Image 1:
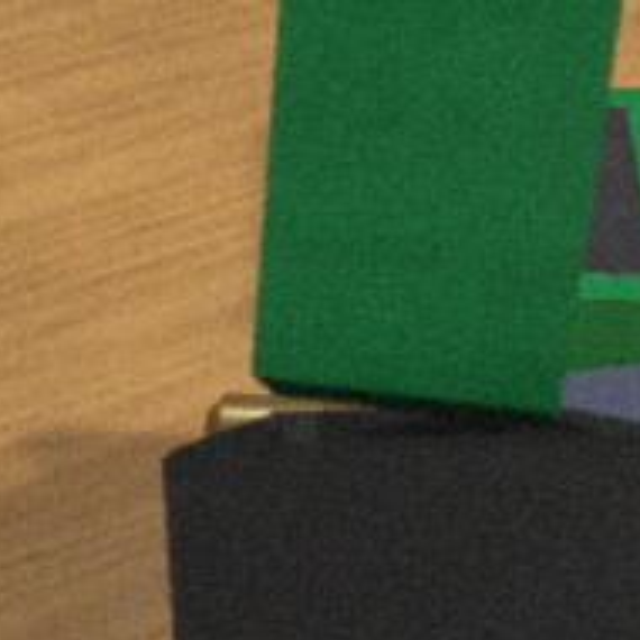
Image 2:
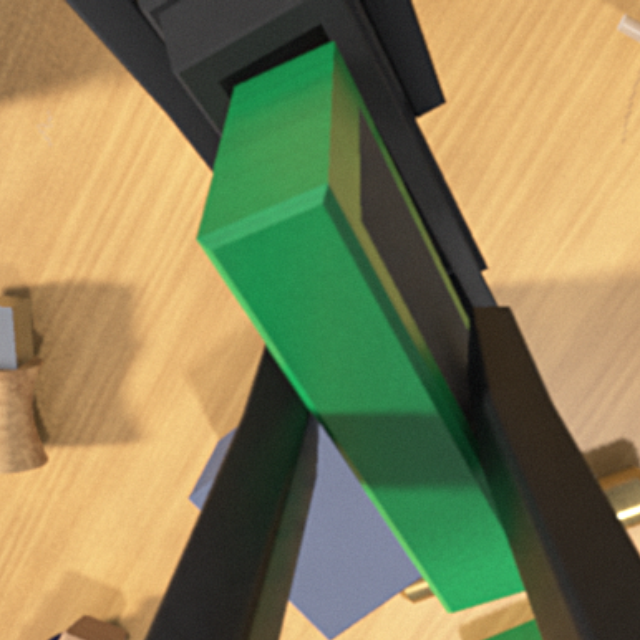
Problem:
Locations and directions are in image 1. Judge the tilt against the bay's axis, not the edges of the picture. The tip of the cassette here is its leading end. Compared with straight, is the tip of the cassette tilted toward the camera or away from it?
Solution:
The tip is tilted 15° away from the camera.
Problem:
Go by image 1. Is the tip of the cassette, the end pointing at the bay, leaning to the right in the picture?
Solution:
No
